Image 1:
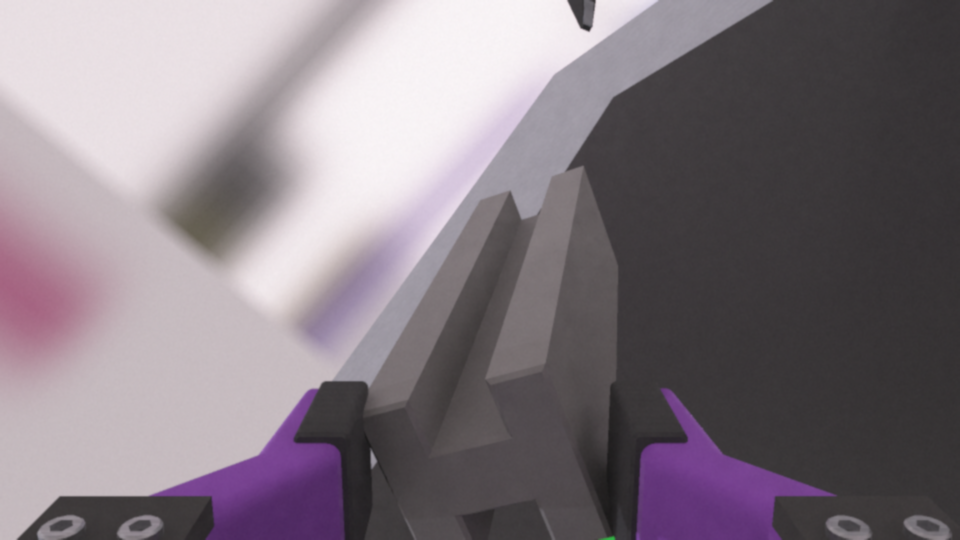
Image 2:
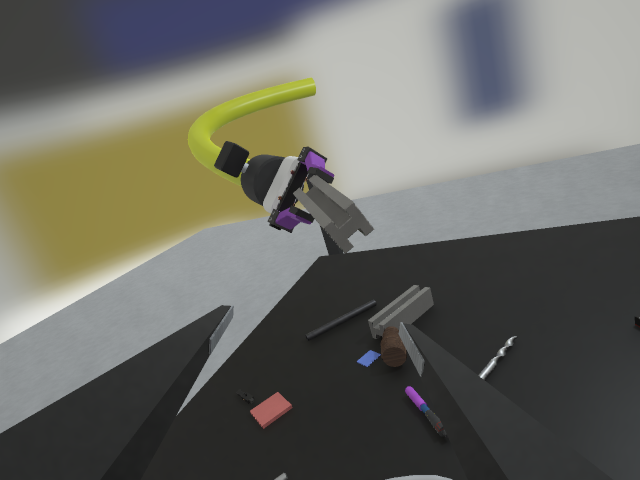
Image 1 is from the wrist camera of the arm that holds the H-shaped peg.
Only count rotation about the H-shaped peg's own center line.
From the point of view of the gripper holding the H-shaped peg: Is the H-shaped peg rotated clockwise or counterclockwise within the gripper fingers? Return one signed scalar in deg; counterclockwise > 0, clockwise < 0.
21

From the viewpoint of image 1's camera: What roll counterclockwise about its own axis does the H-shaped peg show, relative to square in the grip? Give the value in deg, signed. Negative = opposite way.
21

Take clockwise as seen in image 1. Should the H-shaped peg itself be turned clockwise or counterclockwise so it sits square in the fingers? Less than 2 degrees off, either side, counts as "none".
clockwise

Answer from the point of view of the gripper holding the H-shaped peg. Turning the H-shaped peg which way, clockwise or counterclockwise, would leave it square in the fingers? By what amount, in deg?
clockwise, 21 degrees
